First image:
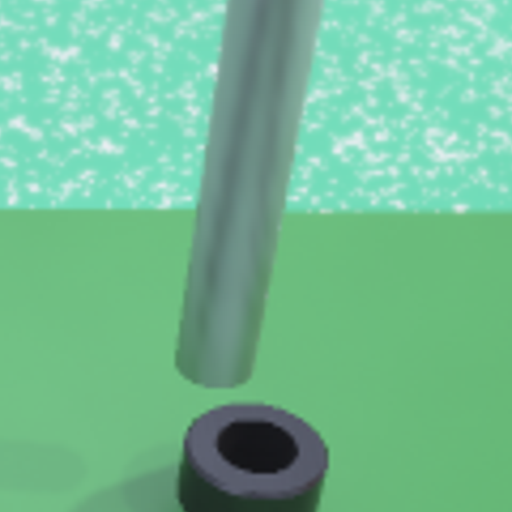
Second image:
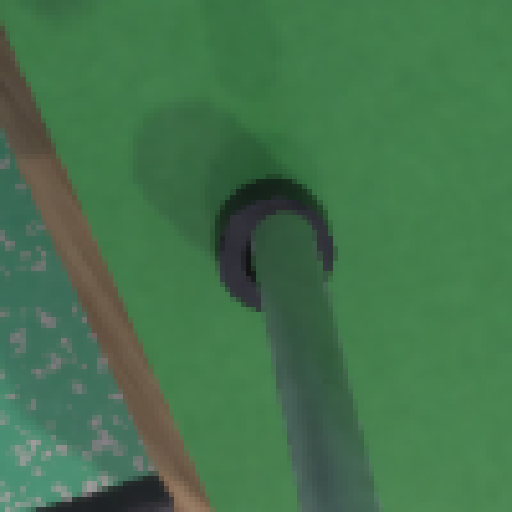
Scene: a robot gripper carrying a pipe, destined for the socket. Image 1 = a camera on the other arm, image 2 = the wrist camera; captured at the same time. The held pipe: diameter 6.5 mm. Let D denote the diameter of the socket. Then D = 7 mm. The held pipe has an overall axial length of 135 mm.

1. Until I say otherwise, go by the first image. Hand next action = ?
Shift the pipe 4.7 mm right. Then guide it straight in.
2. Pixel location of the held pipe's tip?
(214, 363)
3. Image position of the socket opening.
(257, 446)
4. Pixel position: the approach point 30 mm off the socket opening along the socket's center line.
(321, 125)
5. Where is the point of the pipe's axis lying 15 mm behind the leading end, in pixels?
(241, 204)
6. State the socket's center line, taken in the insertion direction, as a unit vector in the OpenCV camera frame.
[-0.06, 0.71, 0.70]
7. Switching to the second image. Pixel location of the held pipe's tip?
(283, 244)
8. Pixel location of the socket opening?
(276, 258)
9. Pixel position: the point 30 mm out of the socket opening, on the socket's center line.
(304, 398)
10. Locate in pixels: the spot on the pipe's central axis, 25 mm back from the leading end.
(308, 362)
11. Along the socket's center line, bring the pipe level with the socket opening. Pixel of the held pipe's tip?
(276, 213)
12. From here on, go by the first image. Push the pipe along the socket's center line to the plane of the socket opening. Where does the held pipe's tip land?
(202, 433)
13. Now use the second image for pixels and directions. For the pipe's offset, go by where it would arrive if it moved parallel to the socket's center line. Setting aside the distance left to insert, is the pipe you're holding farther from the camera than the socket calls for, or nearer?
Nearer
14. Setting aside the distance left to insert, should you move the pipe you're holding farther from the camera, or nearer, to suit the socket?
Farther
